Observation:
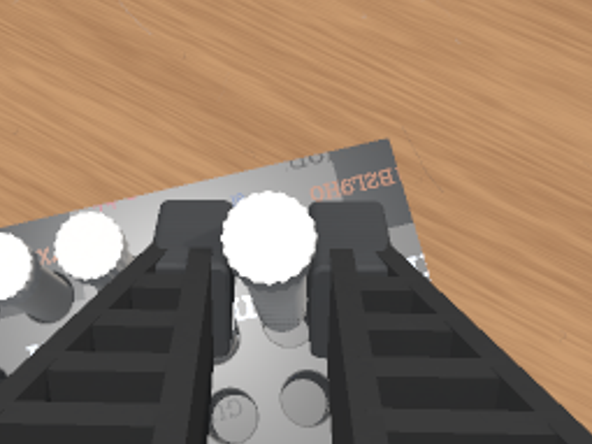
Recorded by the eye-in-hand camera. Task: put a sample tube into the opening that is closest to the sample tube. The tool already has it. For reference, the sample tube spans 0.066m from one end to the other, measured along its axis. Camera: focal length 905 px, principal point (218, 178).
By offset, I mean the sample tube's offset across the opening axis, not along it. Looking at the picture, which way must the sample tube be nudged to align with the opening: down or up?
Down
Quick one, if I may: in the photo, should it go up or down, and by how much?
Down, 1 mm
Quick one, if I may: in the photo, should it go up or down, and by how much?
Down, 1 mm
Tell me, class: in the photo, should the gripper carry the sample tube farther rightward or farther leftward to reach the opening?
It should carry it farther rightward.
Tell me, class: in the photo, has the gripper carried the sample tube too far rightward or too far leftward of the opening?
It has carried it too far leftward.
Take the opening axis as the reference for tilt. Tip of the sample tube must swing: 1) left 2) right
1
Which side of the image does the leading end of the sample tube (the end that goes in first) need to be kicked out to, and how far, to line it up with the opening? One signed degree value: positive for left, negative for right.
2.1°
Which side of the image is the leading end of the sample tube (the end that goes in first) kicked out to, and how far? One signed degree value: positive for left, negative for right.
-2.1°
